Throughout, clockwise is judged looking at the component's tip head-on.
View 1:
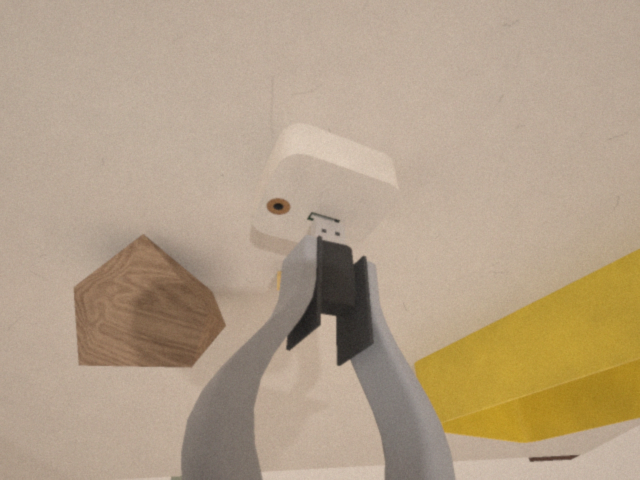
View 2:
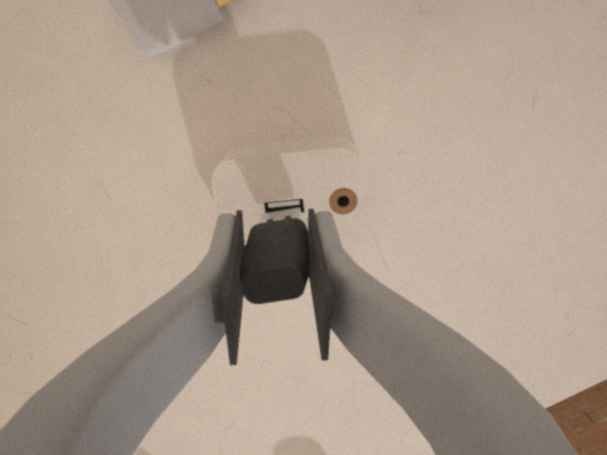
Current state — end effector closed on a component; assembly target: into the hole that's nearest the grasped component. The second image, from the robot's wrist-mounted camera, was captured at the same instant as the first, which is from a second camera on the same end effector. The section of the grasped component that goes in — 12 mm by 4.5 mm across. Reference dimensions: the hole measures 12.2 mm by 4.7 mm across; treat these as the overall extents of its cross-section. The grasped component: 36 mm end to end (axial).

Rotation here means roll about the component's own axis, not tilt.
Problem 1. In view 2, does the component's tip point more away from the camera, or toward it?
Away
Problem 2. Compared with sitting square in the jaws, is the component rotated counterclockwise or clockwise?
Clockwise
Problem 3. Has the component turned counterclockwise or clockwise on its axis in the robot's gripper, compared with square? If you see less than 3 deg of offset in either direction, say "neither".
Clockwise
